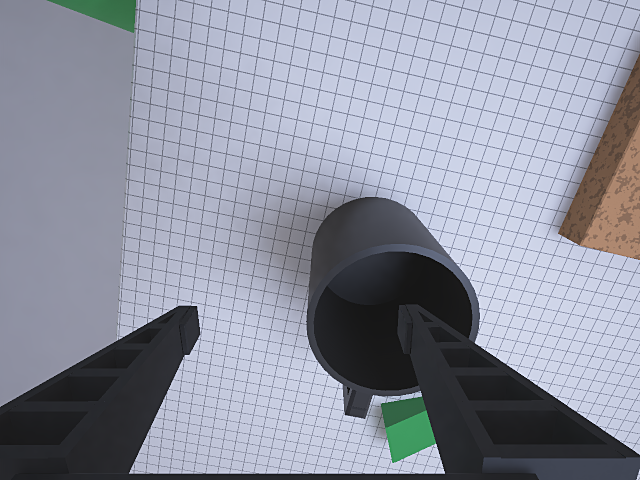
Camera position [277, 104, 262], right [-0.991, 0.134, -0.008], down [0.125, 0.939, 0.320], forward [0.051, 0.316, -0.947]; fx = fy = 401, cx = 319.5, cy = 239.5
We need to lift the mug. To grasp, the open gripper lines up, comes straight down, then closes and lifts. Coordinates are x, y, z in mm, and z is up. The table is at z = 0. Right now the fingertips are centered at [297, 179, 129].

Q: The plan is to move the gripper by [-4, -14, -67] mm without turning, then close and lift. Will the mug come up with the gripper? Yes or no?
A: No
